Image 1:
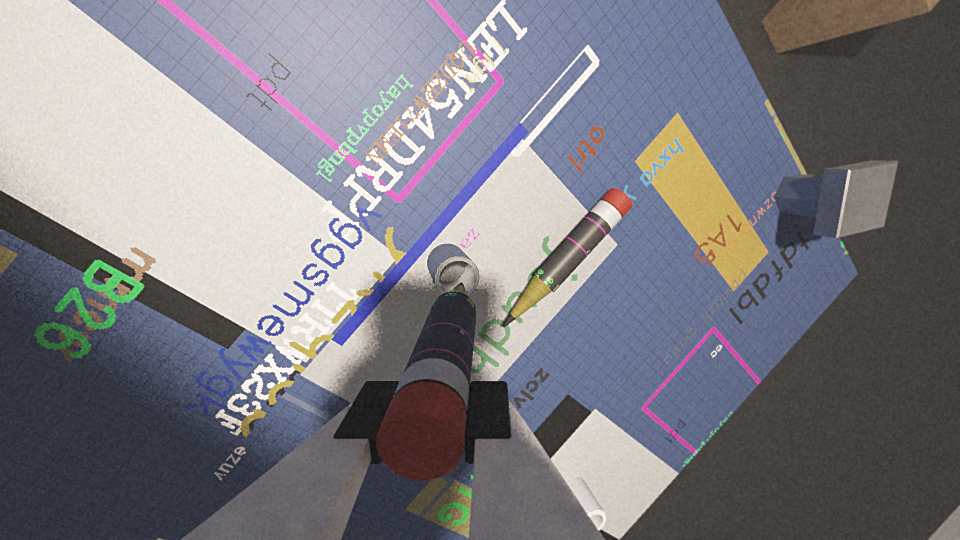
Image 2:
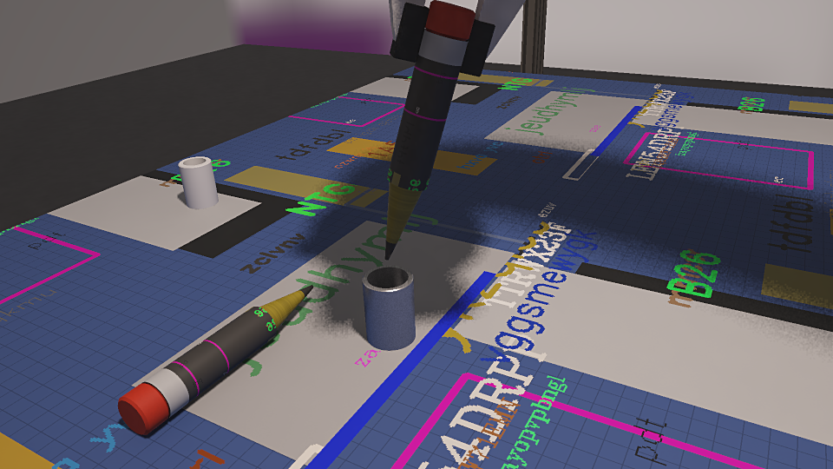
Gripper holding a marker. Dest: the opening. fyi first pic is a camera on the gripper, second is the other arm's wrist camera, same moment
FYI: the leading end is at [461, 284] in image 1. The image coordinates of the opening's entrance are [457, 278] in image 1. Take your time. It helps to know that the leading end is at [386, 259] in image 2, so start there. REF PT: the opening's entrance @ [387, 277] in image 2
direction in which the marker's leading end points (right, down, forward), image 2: [-0.25, 0.88, 0.40]
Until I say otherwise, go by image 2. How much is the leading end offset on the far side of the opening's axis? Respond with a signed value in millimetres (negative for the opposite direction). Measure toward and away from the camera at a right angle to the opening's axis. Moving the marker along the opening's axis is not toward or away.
0
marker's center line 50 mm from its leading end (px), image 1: [450, 325]
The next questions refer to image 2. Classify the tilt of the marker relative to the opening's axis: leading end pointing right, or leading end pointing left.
left
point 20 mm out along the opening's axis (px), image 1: [466, 291]
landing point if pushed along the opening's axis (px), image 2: [387, 277]
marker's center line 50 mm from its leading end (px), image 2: [414, 155]
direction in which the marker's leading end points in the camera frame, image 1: [0.00, -0.26, 0.97]
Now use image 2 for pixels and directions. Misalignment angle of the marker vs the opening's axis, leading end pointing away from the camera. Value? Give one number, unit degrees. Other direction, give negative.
-2
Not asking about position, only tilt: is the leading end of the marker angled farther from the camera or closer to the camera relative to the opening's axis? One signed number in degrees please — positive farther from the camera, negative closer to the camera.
-2
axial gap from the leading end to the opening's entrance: 10 mm
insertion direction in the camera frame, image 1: [-0.28, -0.27, 0.92]
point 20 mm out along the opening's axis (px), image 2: [385, 238]
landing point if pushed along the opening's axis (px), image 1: [457, 278]
